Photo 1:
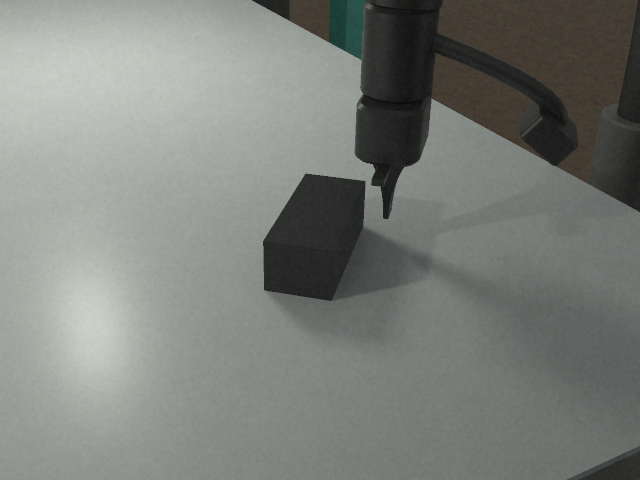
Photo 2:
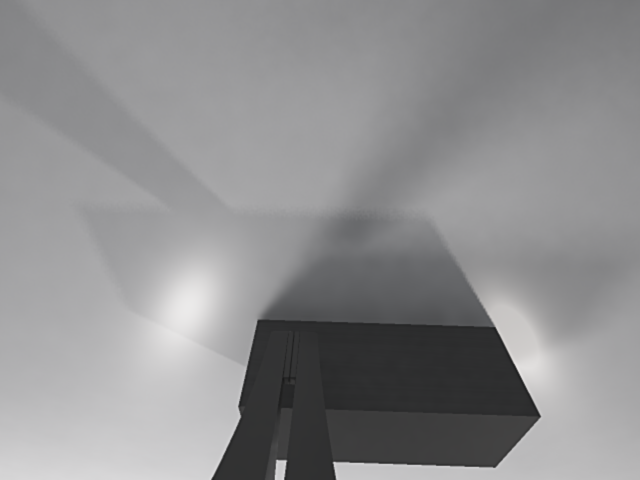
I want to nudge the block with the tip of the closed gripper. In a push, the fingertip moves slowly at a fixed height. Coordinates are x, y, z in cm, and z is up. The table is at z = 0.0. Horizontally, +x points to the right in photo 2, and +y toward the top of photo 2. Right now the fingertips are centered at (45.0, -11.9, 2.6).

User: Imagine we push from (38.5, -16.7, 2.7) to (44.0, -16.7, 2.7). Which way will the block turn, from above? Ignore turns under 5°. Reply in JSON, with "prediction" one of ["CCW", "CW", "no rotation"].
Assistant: {"prediction": "no rotation"}
